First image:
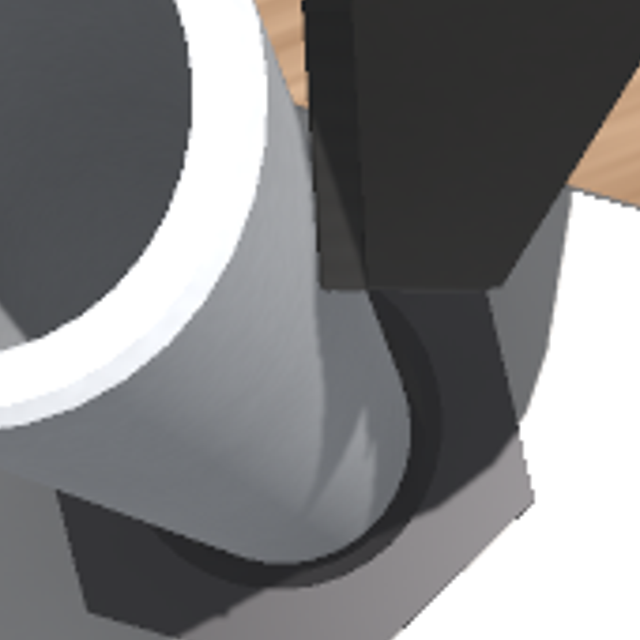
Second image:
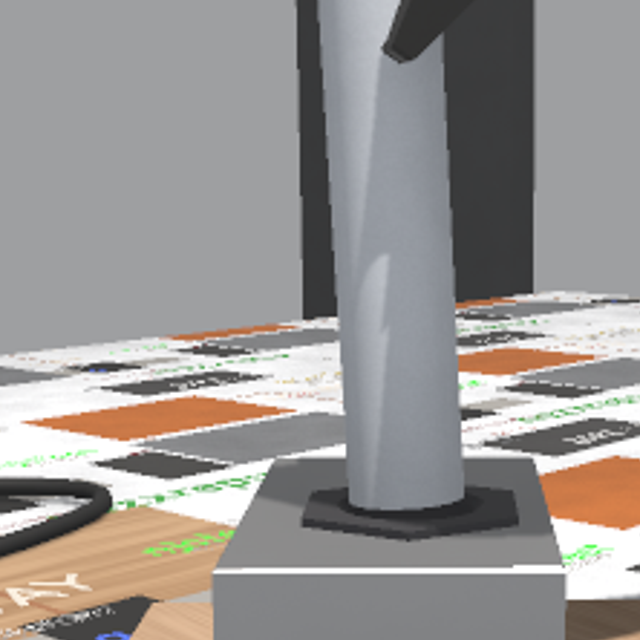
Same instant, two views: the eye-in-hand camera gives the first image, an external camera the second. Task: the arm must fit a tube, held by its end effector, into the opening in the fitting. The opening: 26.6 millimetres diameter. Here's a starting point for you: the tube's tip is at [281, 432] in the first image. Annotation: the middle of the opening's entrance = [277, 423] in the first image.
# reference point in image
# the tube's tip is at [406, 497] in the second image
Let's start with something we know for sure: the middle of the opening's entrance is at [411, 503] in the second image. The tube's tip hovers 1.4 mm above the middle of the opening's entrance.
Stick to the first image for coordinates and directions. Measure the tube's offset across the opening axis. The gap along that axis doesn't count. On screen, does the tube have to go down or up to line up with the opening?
Up

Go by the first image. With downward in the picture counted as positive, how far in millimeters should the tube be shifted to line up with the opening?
-1.0 mm

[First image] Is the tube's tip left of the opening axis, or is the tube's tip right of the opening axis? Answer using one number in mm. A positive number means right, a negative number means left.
+0.4

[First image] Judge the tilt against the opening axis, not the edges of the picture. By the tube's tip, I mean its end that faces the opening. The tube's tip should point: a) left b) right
a

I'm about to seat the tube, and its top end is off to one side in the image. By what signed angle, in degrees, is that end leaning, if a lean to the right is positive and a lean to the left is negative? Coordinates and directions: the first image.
-2°

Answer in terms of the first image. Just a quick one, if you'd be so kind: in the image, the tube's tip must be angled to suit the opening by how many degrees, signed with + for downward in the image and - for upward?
+2°

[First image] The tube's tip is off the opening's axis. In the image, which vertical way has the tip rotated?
Up
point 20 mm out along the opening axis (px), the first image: [257, 385]
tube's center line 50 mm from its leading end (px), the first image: [194, 347]
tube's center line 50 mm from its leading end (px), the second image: [392, 248]
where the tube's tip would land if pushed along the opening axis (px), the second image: [407, 504]
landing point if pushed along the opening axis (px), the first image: [282, 434]
